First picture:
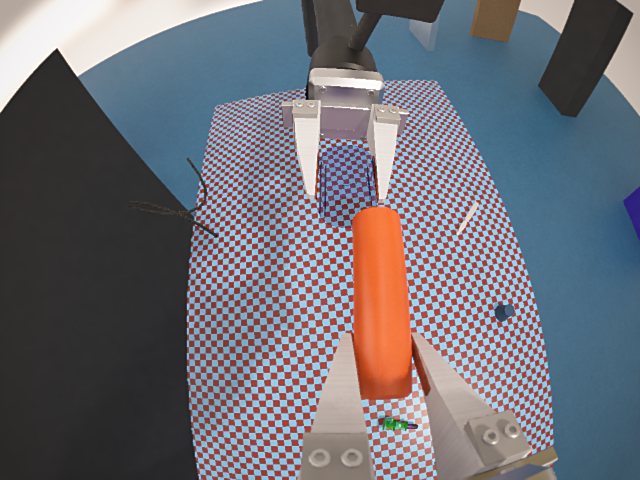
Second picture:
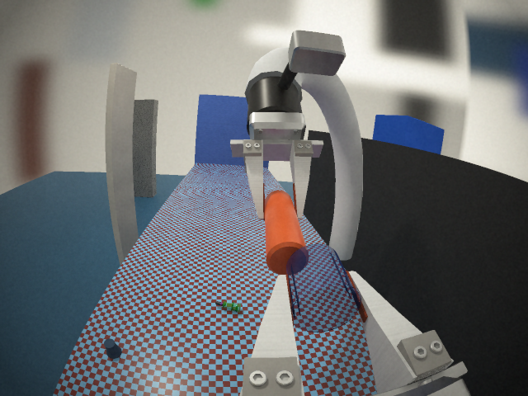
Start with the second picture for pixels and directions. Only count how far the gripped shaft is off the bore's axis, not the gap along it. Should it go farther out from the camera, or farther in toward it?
Farther out from the camera, 5.3 mm.
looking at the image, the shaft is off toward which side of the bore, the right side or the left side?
the left side
